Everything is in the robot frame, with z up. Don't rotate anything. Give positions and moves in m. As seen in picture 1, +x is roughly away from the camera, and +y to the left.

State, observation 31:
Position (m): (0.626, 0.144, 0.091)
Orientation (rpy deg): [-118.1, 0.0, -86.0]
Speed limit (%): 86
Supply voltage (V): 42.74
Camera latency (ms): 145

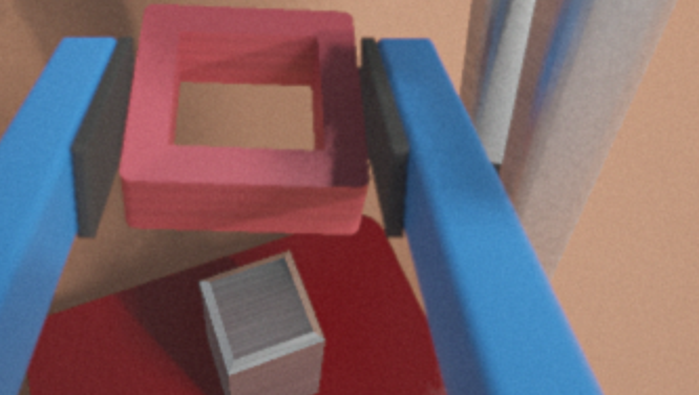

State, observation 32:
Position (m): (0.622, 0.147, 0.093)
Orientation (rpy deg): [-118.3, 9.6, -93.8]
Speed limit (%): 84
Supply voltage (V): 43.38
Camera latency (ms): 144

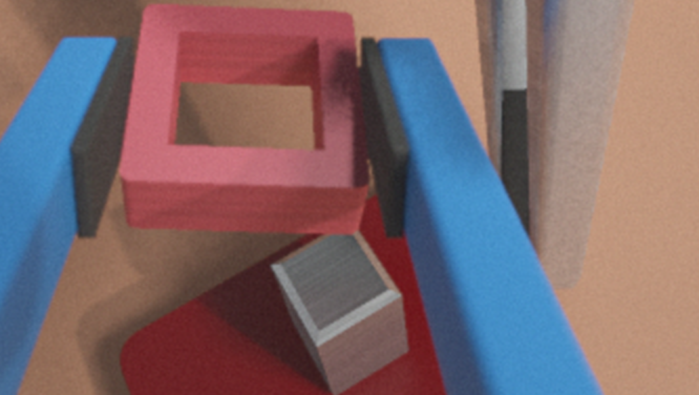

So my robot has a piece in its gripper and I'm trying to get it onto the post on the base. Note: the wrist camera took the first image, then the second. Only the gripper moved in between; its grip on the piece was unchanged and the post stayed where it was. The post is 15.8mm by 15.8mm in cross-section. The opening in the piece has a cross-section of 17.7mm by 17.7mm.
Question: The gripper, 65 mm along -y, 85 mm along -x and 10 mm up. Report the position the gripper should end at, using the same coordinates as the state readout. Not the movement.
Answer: (0.537, 0.082, 0.103)

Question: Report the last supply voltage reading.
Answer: 43.38 V
